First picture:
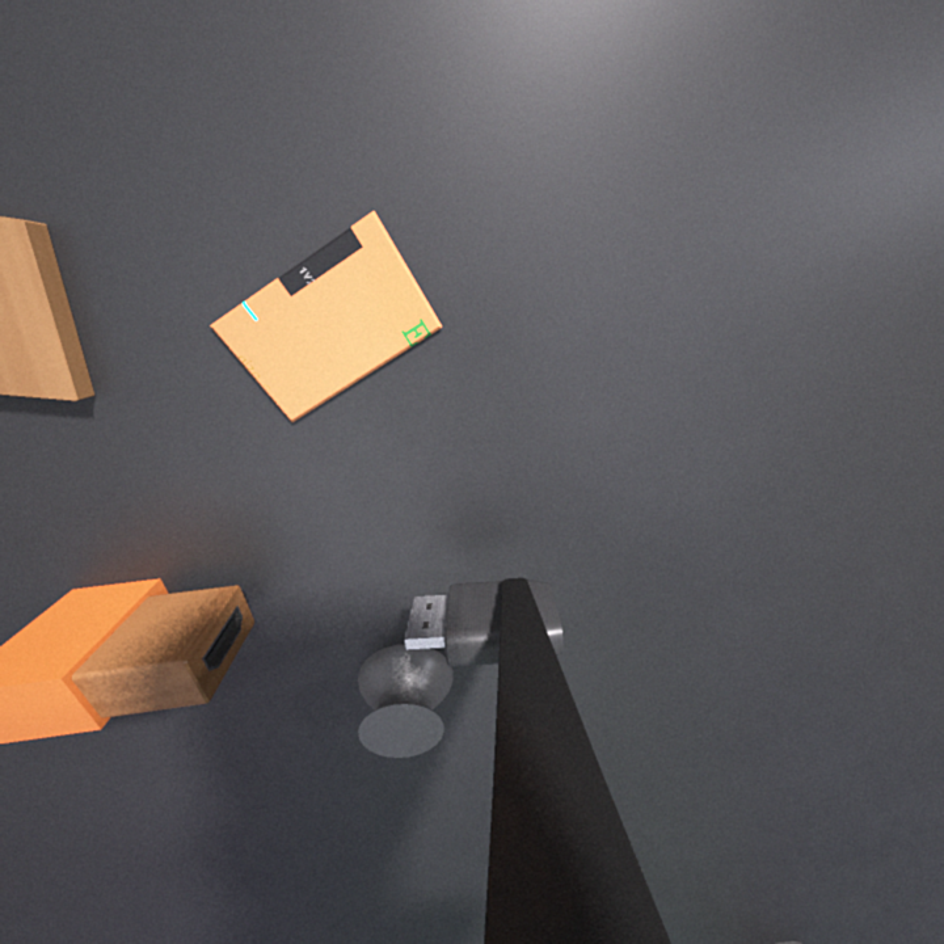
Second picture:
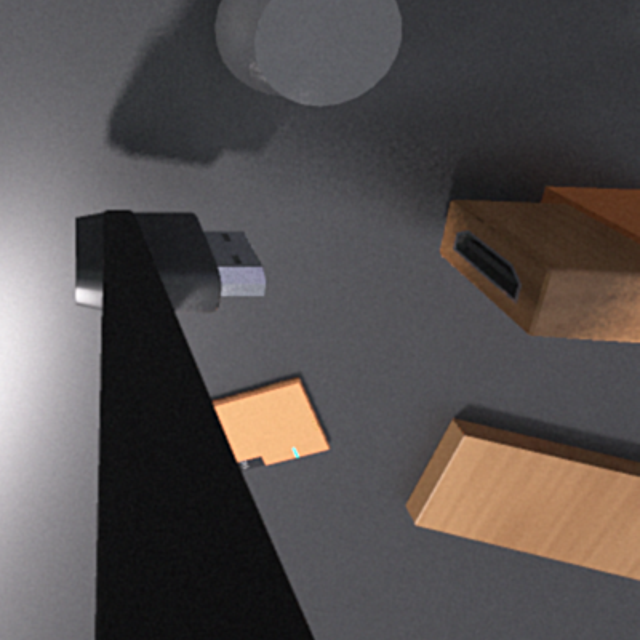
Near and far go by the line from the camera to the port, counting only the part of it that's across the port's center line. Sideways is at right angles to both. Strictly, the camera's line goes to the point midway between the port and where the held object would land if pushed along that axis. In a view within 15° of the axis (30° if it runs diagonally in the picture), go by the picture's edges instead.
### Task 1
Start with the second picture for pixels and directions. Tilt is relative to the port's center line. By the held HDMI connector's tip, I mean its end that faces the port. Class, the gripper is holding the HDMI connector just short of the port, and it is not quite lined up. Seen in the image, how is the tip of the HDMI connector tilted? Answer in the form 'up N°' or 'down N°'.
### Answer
up 2.8°
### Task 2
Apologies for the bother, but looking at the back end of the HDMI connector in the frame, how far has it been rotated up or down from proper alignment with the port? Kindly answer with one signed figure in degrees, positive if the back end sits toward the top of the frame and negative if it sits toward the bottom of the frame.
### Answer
-2.8°
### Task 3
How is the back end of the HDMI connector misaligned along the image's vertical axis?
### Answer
Tilted down
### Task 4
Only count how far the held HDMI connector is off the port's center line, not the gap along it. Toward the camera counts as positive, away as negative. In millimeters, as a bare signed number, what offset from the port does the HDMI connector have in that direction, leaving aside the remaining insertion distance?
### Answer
2.4
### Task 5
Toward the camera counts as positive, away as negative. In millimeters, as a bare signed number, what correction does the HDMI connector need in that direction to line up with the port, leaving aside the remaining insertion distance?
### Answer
-2.4
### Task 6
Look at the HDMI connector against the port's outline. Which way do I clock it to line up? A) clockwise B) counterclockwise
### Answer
B
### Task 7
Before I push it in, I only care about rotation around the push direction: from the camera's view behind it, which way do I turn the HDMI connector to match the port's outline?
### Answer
Counterclockwise
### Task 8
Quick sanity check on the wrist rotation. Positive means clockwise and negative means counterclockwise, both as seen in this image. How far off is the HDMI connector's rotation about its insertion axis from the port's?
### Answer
5.1°
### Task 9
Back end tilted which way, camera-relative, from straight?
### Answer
Toward the camera.
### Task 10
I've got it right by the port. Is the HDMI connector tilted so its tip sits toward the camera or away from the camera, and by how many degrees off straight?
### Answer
Tip away from the camera, 4.2°
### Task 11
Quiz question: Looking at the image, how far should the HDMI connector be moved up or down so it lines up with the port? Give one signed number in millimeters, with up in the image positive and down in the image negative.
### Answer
+1.7 mm
